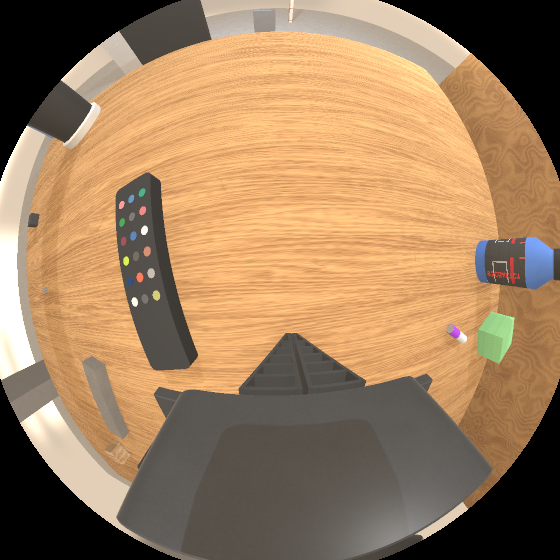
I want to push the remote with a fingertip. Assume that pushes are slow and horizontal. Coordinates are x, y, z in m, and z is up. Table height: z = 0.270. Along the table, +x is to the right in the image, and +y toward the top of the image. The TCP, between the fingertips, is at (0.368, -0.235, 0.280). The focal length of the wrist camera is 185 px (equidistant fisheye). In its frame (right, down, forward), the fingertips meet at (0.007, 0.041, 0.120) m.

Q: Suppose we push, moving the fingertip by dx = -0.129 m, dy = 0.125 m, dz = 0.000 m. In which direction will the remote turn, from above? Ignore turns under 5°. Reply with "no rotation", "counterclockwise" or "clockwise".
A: counterclockwise

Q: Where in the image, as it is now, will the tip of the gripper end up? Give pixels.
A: (136, 181)
